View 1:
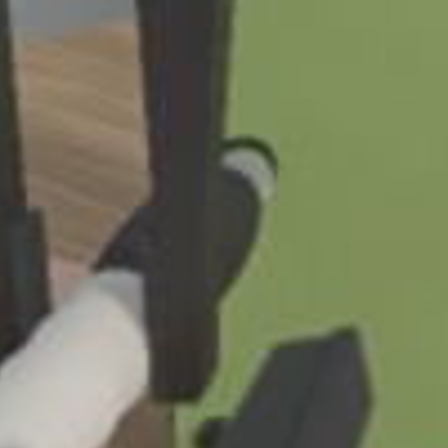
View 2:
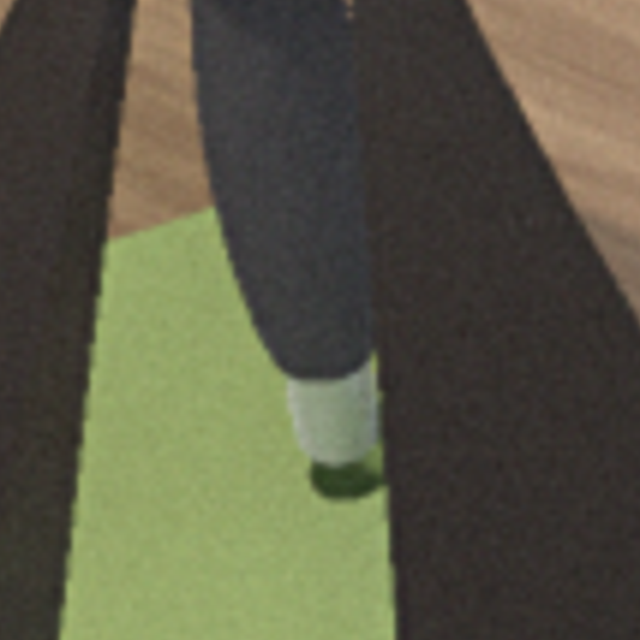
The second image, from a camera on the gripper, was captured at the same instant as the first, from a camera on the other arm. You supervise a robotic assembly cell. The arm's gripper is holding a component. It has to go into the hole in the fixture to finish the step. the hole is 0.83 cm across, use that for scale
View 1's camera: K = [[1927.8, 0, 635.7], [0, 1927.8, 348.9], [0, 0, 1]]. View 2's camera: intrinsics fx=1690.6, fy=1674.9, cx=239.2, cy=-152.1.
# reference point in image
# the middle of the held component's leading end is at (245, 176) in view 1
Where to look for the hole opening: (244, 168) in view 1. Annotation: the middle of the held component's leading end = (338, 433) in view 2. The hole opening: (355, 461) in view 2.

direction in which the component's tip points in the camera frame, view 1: [0.06, -0.38, 0.92]
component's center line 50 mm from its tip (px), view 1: (120, 325)
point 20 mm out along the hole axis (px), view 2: (268, 292)
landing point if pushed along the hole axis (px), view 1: (245, 166)
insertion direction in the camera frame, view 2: [0.38, 0.84, 0.39]
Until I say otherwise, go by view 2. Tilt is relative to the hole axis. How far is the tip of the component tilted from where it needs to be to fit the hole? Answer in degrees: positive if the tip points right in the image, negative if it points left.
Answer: -13°
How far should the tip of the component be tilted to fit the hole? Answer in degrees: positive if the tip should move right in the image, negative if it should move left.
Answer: +13°
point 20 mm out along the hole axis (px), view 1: (243, 221)
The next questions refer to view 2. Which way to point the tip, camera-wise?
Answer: Toward the camera.
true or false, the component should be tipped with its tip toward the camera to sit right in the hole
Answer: true
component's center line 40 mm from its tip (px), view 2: (273, 44)
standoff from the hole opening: 3.8 mm
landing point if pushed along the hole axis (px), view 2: (354, 463)
